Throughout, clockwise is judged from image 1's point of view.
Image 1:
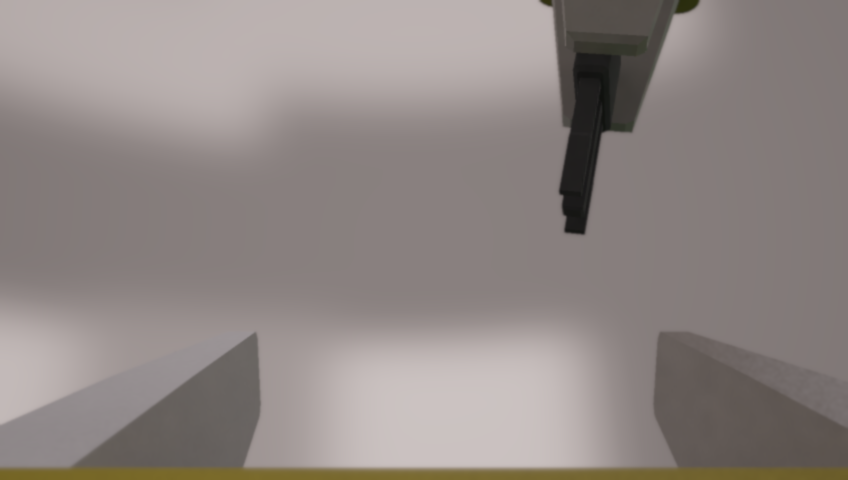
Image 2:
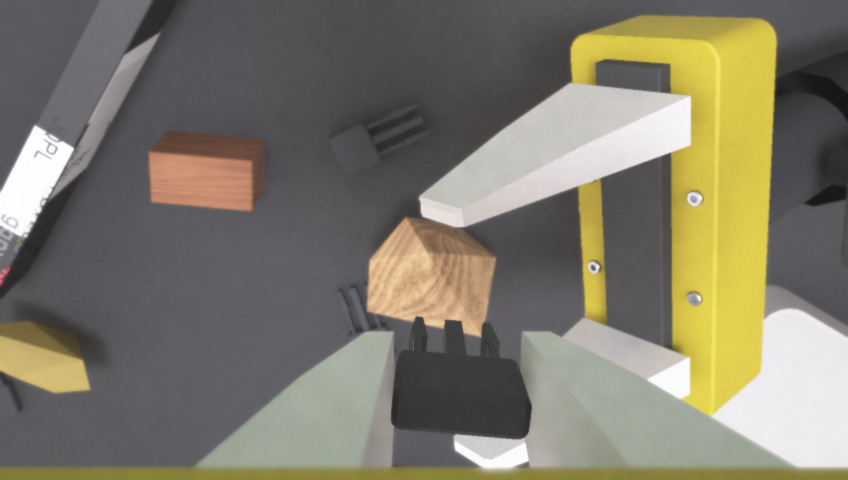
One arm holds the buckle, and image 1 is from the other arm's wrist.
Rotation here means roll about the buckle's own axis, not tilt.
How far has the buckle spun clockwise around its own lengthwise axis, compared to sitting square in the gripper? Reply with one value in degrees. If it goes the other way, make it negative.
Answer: -5

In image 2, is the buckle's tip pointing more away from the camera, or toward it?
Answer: Away

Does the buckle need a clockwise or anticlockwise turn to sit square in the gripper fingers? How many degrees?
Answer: 5 degrees clockwise
